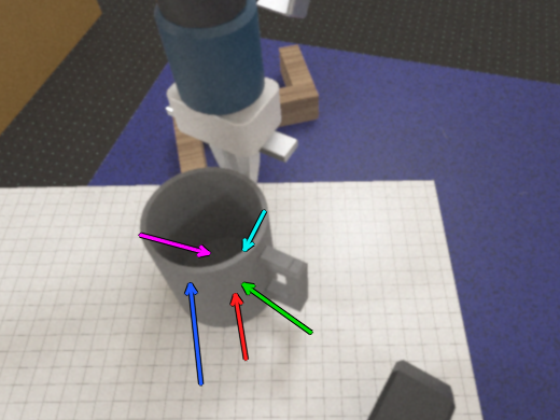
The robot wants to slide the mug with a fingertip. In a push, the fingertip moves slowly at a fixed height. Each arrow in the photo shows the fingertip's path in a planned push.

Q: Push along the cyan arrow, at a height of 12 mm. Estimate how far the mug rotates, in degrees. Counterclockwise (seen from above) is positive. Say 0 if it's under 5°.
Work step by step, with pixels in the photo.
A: The push goes from (264, 211) to (244, 249).
In the photo, it goes mostly down.
The center of mass is at (226, 259). Projected to the push's height, it's at (231, 275).
The push's line passes through the center of mass.
Pushing down, through the center of mass, slides it with almost no turn.
Answer: 0
